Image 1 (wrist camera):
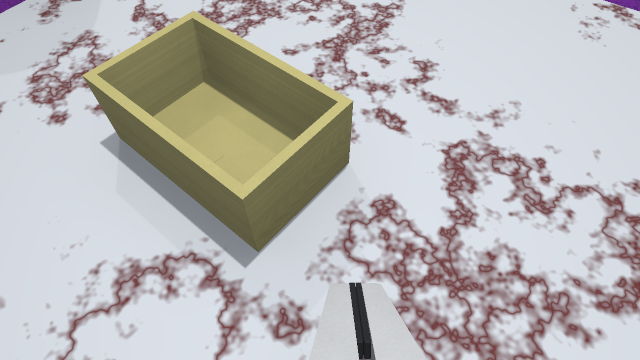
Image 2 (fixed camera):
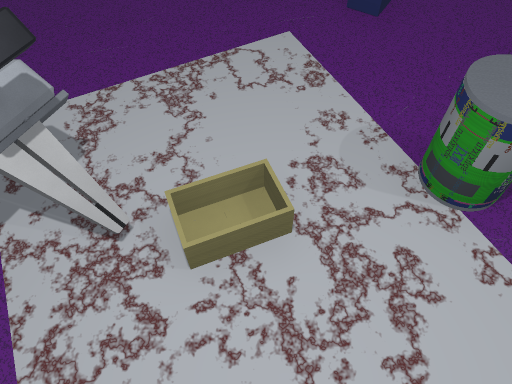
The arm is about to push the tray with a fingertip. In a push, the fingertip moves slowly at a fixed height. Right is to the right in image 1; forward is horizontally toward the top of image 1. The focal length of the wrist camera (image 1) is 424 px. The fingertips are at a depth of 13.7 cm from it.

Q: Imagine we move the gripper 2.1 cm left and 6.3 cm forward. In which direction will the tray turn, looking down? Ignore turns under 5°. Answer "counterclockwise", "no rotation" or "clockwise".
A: counterclockwise
